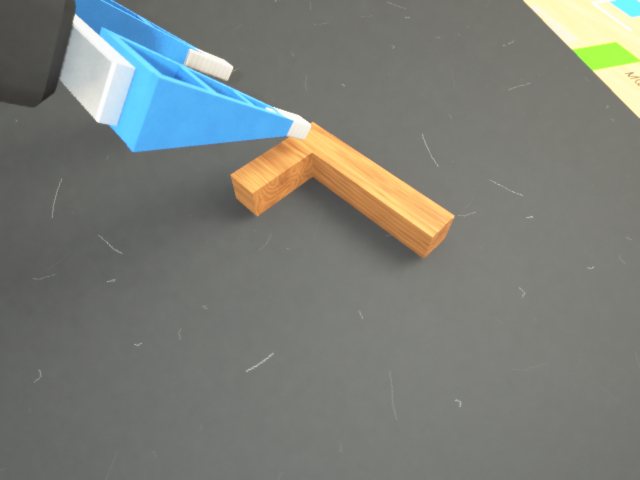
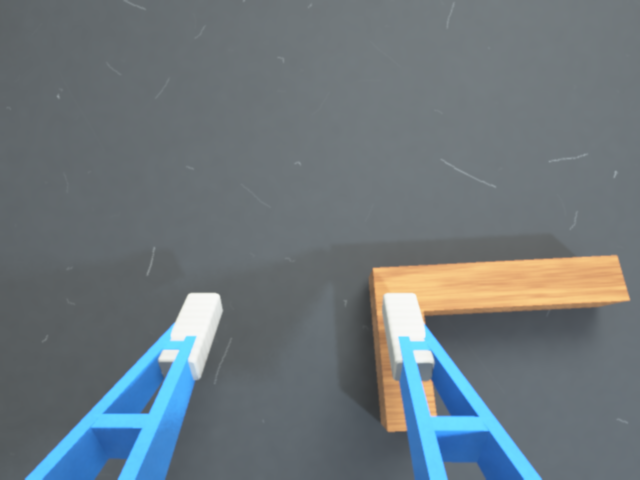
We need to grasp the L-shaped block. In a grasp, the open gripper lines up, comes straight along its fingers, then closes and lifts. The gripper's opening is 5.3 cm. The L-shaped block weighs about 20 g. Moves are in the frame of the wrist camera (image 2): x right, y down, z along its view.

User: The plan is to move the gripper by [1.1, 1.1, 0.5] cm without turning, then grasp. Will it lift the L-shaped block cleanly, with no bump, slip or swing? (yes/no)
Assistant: no
